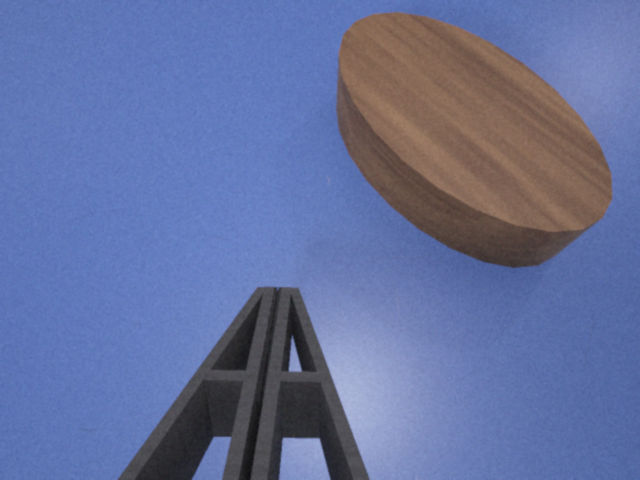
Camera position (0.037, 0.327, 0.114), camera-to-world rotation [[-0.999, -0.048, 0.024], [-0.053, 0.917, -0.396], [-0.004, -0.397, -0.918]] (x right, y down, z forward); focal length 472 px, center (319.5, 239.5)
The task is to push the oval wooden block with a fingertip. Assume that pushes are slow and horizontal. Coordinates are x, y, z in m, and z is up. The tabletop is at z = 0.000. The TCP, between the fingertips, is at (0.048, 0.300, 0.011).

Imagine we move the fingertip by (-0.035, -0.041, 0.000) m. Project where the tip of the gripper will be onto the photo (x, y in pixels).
(430, 157)

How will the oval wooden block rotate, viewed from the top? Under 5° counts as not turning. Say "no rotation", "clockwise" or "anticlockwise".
no rotation

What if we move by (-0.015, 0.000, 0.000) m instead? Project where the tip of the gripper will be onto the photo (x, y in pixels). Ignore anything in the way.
(345, 310)

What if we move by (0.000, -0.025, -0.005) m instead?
(289, 217)

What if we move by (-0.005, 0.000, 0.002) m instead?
(301, 306)

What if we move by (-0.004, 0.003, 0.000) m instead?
(296, 322)

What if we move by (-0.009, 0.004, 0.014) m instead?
(319, 311)
